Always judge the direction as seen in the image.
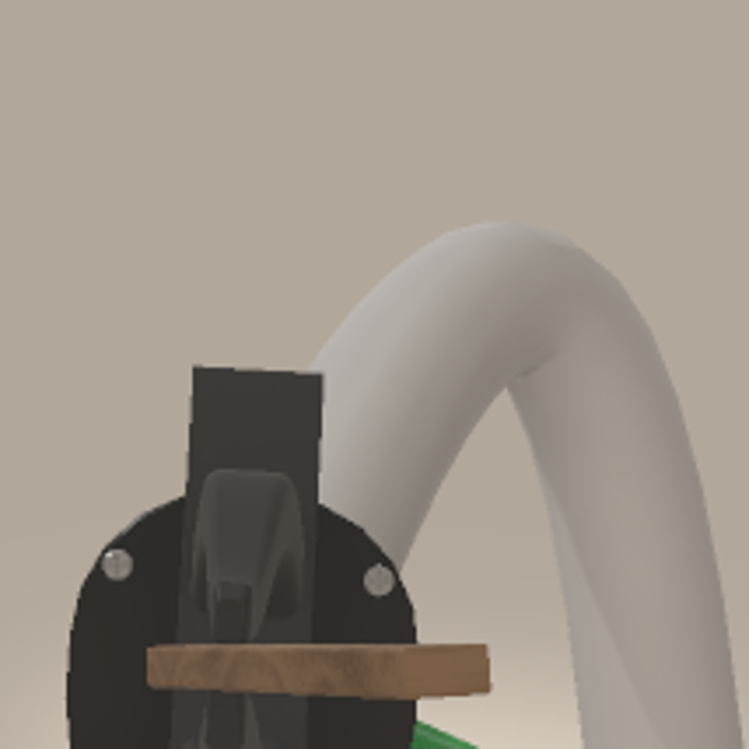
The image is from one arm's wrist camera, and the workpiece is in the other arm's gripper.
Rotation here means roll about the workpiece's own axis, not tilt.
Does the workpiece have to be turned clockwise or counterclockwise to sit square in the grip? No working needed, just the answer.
clockwise

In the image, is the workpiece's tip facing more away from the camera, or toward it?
toward
